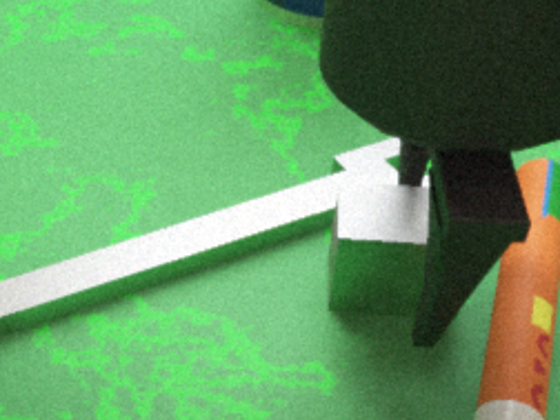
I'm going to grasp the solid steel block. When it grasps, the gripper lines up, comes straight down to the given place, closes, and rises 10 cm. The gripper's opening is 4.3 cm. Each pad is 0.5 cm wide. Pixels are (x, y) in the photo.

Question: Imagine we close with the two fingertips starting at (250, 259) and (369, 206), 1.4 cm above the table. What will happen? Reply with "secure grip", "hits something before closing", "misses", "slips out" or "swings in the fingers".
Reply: slips out
